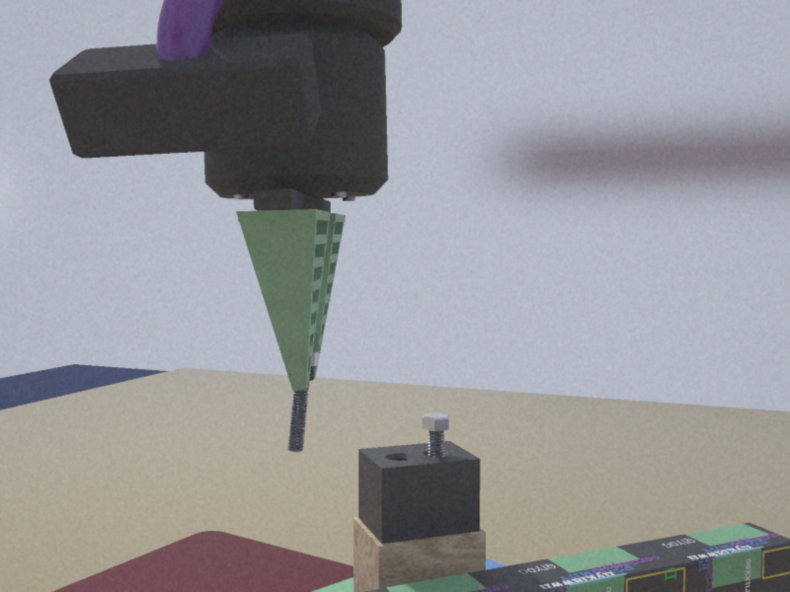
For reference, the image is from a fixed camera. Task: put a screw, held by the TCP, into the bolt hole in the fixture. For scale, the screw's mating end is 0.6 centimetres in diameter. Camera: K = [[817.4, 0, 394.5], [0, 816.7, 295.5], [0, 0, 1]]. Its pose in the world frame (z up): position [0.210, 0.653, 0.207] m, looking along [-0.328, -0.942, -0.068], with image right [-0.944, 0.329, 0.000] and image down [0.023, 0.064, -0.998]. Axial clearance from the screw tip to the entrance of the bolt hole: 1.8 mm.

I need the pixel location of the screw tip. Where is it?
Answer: [295, 450]
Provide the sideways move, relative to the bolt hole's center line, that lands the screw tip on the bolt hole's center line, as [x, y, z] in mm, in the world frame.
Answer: [-34.1, 13.8, 0.0]
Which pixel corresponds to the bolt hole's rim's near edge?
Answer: [399, 459]
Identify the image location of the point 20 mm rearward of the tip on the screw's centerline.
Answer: [300, 394]
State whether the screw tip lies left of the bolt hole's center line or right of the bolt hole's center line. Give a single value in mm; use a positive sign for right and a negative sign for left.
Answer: -36.5
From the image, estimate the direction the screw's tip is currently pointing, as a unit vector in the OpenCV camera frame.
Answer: [-0.10, 0.99, 0.03]
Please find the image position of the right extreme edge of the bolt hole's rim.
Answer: [409, 456]
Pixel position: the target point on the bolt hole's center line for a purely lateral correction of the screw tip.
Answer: [399, 451]
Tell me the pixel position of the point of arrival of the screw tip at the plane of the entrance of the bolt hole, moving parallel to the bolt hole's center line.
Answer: [295, 455]
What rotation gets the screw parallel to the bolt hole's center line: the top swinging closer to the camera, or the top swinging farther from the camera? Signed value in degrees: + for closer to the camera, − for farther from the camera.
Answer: 2
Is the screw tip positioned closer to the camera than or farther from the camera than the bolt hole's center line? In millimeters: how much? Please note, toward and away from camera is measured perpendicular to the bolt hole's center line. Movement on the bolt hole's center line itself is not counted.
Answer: farther, 4.0 mm
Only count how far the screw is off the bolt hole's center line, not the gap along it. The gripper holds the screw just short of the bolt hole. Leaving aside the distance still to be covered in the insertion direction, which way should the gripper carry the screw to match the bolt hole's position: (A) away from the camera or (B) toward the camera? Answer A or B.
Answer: B
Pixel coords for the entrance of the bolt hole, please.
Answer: [399, 456]
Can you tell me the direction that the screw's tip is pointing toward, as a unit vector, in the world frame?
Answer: [0.11, 0.00, -0.99]
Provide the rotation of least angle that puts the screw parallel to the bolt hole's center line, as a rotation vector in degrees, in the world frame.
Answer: [0, 6, 0]
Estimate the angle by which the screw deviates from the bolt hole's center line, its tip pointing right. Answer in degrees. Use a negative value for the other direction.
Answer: -6
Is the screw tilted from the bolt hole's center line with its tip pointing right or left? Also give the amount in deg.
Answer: left, 6°
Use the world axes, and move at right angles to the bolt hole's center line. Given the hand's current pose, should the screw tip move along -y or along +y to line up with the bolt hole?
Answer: +y
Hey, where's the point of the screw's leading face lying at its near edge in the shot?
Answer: [294, 452]
